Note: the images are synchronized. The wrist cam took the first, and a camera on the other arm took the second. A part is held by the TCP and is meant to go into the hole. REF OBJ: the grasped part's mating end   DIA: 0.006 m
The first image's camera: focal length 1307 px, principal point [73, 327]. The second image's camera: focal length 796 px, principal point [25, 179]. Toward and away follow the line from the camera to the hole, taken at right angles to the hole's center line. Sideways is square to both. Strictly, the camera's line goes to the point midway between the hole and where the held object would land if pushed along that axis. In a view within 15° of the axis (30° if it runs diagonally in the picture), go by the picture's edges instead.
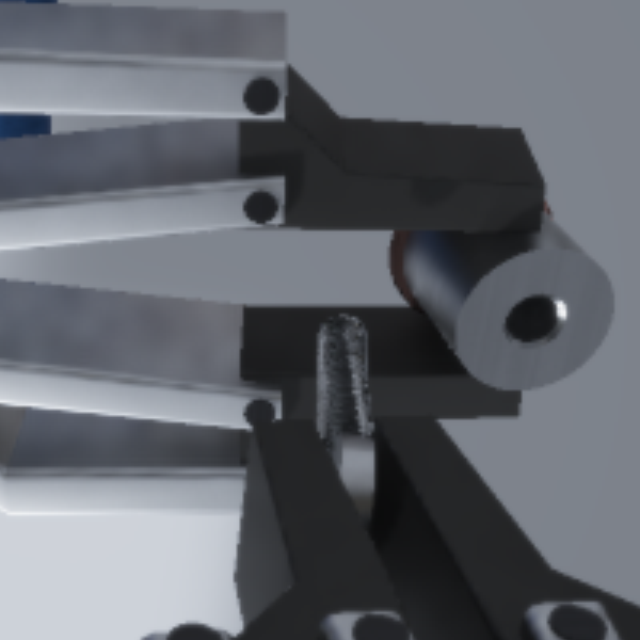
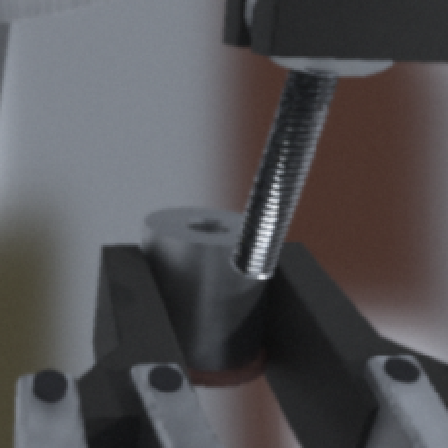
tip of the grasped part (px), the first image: [342, 333]
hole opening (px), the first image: [535, 321]
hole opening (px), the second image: [208, 225]
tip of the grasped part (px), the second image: [251, 266]
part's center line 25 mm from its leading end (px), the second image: [305, 99]
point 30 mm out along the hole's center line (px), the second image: [224, 47]
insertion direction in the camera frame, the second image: [-0.03, 0.97, 0.24]
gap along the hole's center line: 2.6 mm
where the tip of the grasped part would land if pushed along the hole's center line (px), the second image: [249, 284]
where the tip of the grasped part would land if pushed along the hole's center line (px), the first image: [337, 323]

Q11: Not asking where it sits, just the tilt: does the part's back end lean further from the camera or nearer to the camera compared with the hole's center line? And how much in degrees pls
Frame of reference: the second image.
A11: nearer, 13°

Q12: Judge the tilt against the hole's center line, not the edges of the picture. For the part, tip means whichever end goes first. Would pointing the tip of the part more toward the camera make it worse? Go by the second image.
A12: No

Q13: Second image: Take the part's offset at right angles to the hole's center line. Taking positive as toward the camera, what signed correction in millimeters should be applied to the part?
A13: -26.3 mm

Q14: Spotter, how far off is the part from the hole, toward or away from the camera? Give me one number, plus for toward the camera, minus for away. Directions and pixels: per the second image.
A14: +26.3 mm

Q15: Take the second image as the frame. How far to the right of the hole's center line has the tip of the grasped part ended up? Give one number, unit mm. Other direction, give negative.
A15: 6.9
